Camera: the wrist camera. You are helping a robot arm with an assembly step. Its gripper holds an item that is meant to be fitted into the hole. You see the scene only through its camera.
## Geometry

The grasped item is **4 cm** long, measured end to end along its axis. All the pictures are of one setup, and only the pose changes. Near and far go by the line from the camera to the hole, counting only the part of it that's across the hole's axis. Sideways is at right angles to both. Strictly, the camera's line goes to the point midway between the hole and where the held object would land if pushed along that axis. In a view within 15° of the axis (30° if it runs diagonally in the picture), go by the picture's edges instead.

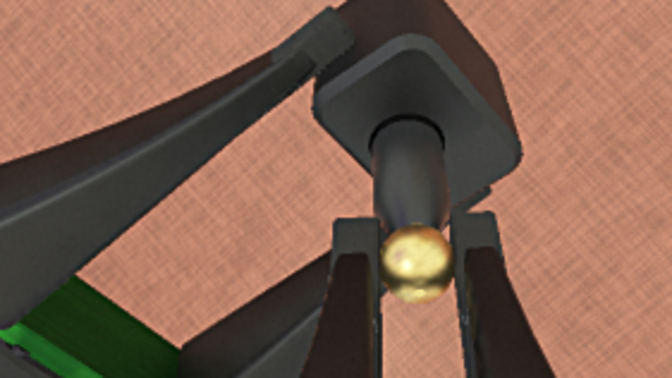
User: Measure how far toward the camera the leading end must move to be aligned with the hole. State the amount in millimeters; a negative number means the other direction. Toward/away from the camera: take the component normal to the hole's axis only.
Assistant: +0.7
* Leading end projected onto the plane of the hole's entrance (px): (406, 147)
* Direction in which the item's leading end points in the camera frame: [-0.04, -0.49, 0.87]
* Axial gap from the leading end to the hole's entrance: 0.2 mm

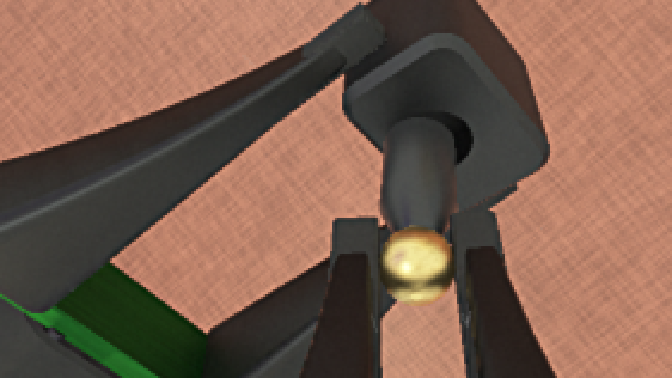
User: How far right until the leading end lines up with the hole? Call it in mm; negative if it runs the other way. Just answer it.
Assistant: +3.4
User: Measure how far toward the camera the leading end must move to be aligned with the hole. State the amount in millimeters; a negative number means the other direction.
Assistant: -1.2
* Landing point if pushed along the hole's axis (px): (419, 138)
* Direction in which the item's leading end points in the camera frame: [0.04, -0.53, 0.85]
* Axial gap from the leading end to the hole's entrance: 1.8 mm

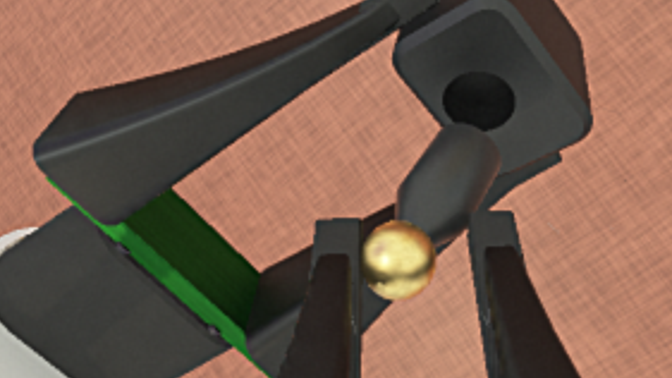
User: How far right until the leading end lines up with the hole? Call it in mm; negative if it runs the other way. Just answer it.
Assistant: +1.4
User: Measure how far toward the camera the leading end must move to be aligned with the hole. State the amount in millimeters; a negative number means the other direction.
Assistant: +3.1
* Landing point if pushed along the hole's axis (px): (471, 113)
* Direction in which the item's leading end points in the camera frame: [0.45, -0.47, 0.76]
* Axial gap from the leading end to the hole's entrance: 13.9 mm

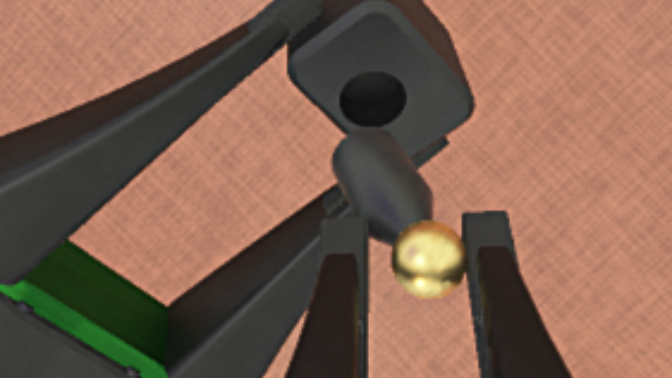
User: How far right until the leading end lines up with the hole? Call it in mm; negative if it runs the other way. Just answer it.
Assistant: +3.9
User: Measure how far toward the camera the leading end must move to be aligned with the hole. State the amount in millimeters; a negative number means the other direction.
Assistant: -2.0
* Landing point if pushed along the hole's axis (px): (355, 95)
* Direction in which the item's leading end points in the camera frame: [-0.38, -0.43, 0.82]
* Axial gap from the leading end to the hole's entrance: 23.0 mm

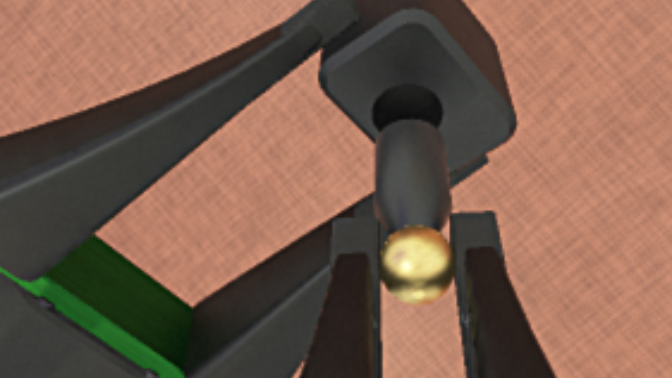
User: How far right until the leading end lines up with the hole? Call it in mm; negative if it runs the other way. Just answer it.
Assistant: 0.0
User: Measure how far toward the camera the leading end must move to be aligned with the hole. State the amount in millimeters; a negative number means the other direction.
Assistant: 0.0
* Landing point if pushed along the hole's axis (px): (407, 113)
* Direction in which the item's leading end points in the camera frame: [-0.02, -0.51, 0.86]
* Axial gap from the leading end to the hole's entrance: 11.6 mm

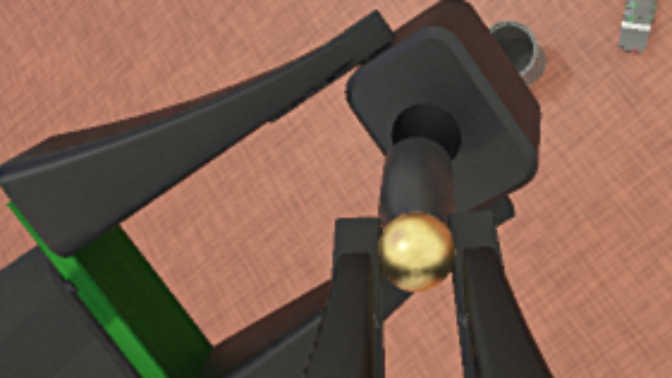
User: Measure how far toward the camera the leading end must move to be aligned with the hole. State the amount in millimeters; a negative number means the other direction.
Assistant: +2.5
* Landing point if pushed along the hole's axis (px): (426, 148)
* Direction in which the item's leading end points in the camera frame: [0.04, -0.28, 0.96]
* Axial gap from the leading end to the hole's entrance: 11.2 mm
